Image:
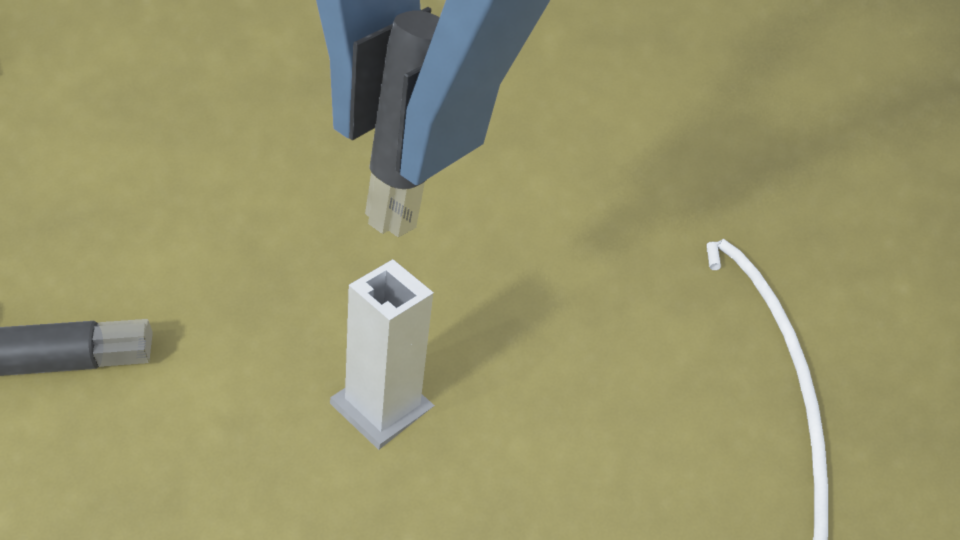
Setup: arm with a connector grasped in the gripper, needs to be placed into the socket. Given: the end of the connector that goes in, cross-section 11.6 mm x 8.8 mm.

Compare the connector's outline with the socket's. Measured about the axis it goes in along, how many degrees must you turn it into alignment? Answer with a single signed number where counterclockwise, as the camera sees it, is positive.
-4 degrees
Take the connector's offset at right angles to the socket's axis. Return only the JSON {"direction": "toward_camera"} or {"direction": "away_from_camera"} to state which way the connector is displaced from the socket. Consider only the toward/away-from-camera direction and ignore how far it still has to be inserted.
{"direction": "away_from_camera"}
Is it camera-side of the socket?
No.
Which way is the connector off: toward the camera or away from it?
Away from the camera, 3.6 mm.
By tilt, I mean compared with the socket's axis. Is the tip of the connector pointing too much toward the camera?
Yes
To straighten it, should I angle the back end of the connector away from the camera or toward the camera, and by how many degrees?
Toward the camera, 5 degrees
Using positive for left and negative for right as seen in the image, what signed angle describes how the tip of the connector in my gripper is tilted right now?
5°
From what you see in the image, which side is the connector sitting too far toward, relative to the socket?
The left
